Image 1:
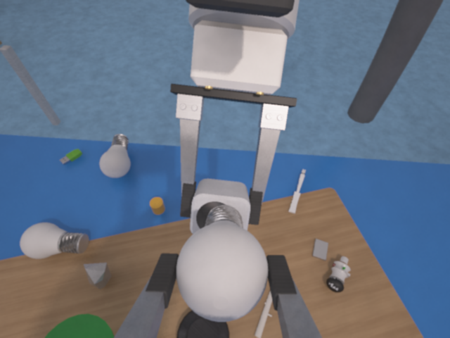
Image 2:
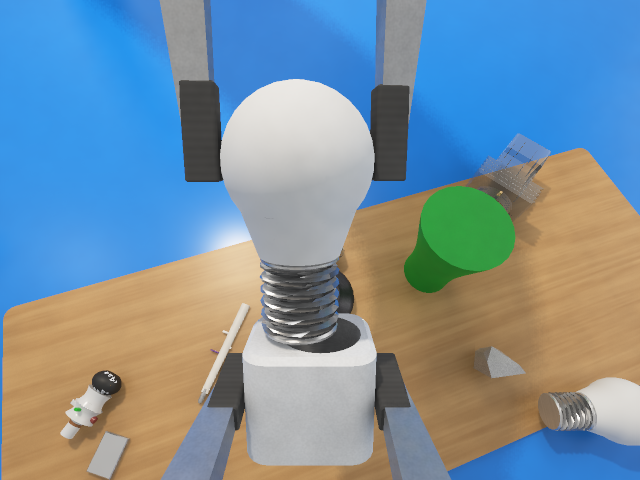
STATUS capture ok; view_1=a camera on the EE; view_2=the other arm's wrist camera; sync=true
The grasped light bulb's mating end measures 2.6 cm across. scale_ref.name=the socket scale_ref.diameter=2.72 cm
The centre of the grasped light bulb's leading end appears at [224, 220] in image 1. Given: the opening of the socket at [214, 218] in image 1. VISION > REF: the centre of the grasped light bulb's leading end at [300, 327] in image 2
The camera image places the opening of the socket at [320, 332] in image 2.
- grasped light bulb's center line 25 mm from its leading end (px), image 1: [223, 238]
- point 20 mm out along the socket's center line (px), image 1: [213, 233]
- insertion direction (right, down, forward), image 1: [0.02, -0.27, 0.96]
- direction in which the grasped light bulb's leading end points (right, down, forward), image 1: [0.02, -0.25, 0.97]
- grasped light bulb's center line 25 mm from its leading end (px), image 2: [299, 256]
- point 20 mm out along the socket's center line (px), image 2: [320, 276]
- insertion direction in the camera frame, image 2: [0.00, 0.98, 0.22]
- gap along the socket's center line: 2.0 mm
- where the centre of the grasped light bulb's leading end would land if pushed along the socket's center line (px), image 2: [300, 332]
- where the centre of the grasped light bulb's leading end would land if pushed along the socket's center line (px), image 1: [224, 219]
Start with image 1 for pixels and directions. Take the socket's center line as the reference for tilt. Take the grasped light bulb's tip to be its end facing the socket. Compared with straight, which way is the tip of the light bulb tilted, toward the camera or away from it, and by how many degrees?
Away from the camera, 2°
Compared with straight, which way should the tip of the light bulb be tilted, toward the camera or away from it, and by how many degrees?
Toward the camera, 2°
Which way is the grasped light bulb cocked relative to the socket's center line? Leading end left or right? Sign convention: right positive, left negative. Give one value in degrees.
0
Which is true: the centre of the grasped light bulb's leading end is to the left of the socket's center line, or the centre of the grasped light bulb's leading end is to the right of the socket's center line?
right
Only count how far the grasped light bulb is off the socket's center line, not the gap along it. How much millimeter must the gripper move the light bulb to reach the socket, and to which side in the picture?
6.8 mm to the left
